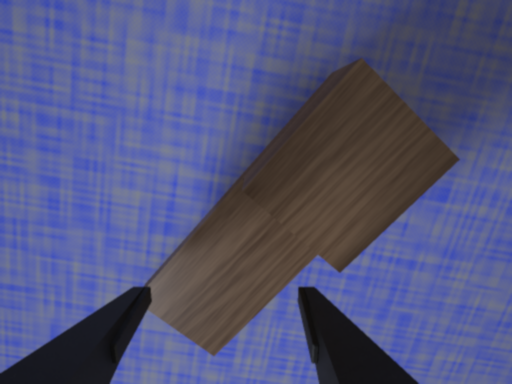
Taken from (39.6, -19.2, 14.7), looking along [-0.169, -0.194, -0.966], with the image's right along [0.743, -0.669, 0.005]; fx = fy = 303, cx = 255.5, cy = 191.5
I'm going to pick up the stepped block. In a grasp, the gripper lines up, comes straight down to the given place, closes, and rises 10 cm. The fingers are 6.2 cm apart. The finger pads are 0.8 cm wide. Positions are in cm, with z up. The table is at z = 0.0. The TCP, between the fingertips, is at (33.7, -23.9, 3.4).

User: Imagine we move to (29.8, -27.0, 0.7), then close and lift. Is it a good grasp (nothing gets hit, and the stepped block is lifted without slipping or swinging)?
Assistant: No.

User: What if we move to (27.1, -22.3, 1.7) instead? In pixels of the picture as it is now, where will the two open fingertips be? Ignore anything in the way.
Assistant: (49, 329) and (172, 329)
